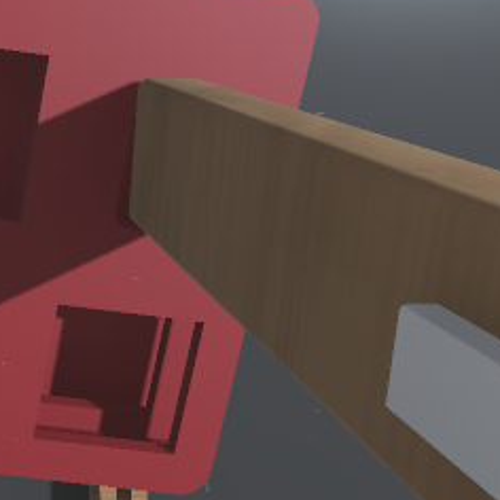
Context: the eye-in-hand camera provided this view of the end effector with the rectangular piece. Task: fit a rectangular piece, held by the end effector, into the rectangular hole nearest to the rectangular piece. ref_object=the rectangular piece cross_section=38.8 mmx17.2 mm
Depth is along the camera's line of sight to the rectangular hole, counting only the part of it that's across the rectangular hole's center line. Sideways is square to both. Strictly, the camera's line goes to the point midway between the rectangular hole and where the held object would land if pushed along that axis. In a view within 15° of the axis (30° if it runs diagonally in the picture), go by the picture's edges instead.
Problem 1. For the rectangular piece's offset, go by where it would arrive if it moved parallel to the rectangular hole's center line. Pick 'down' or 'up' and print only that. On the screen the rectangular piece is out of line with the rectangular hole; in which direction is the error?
up
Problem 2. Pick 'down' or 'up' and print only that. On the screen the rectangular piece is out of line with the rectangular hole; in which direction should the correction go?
down
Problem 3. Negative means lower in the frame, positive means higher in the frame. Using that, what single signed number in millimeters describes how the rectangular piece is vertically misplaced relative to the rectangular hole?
+1.6 mm
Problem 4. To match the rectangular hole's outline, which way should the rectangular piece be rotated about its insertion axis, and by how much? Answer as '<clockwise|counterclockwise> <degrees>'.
clockwise 7
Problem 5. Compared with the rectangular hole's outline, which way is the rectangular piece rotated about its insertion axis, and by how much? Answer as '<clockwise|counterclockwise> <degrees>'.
counterclockwise 7
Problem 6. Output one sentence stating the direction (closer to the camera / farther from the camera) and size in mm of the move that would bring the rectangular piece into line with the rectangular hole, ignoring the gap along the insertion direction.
Move it 1.6 mm farther from the camera.
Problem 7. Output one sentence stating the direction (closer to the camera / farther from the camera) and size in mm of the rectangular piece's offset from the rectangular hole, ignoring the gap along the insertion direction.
The rectangular piece is 1.6 mm closer to the camera.
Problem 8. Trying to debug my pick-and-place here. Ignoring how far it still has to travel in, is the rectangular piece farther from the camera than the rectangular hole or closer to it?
Closer
